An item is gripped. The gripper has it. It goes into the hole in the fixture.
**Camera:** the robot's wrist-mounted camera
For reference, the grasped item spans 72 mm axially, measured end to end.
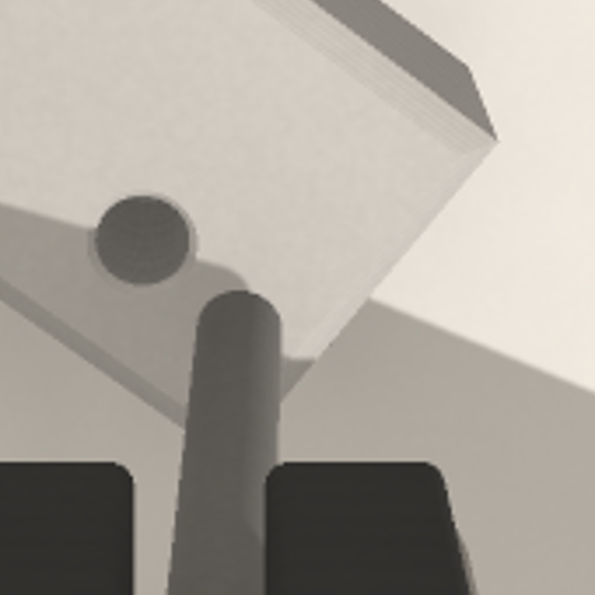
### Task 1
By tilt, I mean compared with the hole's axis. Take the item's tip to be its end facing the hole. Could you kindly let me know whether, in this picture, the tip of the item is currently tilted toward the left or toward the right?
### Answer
The tip is tilted toward the right.
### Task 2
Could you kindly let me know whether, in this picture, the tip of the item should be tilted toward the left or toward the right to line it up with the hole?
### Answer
The tip should be tilted toward the left.
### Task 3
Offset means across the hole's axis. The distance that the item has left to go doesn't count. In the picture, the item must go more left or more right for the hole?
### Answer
More left
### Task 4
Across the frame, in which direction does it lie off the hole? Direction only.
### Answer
right
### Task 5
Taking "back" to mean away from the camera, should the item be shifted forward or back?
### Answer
forward
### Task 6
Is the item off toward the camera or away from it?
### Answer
away
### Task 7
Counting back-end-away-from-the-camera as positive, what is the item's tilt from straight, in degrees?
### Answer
3 degrees
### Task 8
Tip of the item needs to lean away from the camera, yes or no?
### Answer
Yes
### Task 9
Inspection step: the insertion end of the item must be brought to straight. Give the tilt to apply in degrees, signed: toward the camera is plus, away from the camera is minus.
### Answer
-3°
